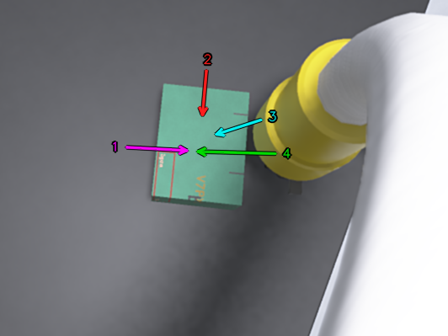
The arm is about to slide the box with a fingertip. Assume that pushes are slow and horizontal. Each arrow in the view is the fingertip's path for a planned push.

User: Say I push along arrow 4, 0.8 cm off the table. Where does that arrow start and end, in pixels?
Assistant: From (275, 153) to (198, 151)

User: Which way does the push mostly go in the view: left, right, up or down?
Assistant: left

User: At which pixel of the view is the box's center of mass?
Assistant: (199, 148)

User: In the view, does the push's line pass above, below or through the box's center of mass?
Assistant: Through it

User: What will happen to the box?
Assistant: It slides along with almost no turn.
